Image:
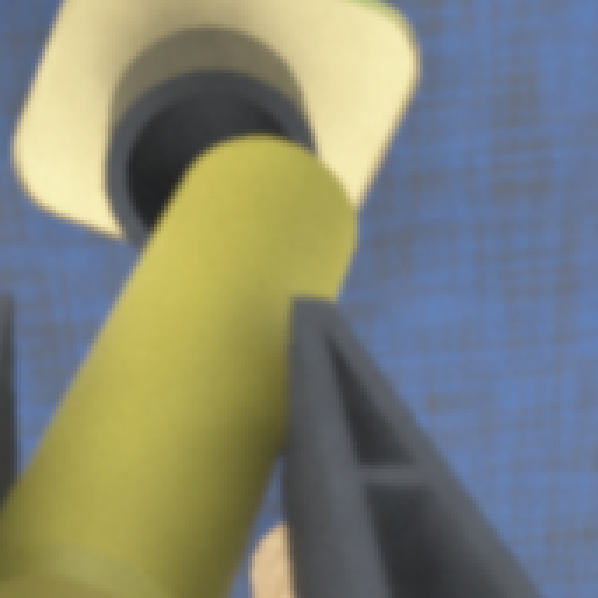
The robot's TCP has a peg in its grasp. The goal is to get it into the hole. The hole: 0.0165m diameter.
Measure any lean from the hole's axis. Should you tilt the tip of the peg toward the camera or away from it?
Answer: away
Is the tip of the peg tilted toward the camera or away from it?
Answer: toward
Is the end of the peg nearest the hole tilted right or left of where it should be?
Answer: right
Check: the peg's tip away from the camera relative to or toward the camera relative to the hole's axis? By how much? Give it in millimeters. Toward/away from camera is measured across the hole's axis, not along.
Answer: toward, 1 mm
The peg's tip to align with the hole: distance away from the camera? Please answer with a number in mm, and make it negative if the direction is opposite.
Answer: 1
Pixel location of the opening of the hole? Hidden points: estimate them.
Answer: (212, 176)
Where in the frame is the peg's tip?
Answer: (269, 213)
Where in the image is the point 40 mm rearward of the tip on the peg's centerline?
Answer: (141, 496)
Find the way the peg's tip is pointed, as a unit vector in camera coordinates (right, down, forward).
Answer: [0.27, -0.57, 0.77]
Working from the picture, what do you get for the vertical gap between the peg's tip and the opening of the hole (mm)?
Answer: 14 mm
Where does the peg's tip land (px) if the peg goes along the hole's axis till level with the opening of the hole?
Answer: (261, 163)
